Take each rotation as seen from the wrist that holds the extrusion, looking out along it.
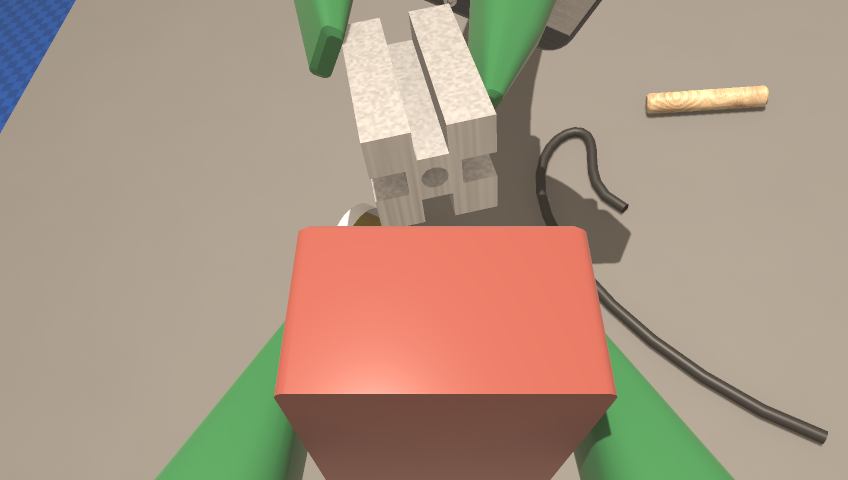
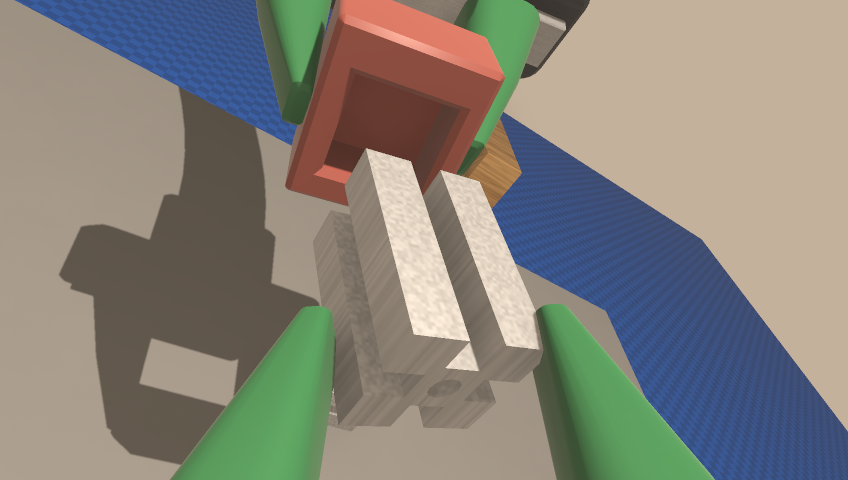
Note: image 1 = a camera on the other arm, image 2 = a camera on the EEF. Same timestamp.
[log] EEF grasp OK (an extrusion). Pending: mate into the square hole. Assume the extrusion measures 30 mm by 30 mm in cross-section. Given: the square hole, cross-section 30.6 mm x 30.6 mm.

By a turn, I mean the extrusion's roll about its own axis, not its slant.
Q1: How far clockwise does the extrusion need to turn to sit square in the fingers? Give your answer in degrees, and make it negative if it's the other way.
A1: -30
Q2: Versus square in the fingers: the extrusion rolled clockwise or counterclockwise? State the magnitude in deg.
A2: clockwise, 30°
